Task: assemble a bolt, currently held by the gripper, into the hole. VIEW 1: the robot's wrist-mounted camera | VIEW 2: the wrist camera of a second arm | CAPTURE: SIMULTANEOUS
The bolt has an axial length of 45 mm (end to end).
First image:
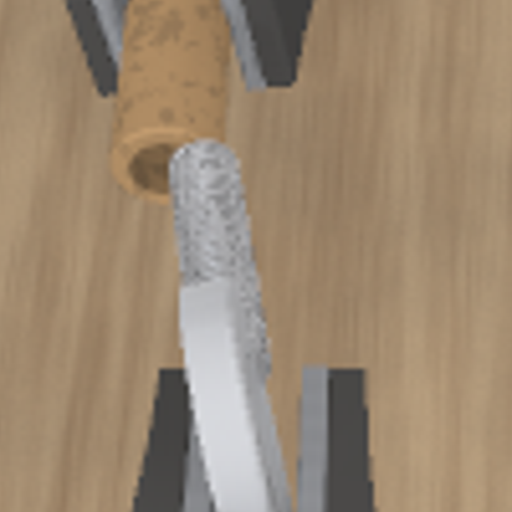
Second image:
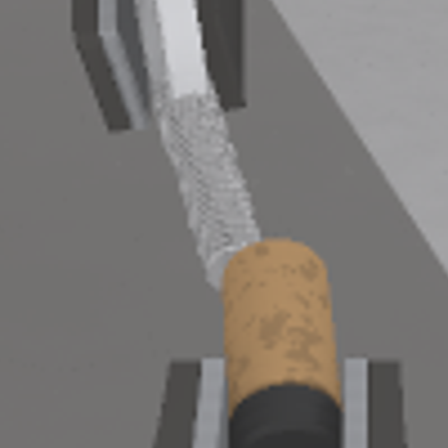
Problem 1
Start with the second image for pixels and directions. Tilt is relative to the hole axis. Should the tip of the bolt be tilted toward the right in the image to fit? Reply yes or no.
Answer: no
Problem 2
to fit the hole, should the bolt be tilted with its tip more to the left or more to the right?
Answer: left
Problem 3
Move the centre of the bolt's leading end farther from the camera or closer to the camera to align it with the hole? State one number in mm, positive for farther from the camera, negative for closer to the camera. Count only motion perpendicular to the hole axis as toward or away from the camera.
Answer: +1
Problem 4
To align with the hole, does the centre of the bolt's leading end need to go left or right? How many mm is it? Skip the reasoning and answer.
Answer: Right, 3 mm
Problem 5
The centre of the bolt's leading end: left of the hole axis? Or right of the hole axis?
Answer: Left
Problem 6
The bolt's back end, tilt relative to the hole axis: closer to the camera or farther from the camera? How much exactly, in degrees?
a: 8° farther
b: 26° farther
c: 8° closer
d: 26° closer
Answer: c
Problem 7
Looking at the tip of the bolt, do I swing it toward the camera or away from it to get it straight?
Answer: Toward
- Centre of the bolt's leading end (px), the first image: [203, 166]
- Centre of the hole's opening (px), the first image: [166, 169]
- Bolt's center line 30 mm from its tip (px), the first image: [239, 416]
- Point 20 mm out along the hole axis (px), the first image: [150, 357]
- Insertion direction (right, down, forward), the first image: [0.00, -0.74, 0.68]
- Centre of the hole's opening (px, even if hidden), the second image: [274, 277]
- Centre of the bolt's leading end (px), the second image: [237, 270]
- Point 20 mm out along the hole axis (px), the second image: [264, 148]
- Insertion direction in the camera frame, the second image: [0.08, 0.63, -0.77]
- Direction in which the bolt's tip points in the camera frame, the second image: [0.25, 0.71, -0.66]
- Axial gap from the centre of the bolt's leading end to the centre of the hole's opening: 1 mm
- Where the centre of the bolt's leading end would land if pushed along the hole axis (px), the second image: [237, 275]
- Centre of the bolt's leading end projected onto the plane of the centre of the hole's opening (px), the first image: [203, 160]
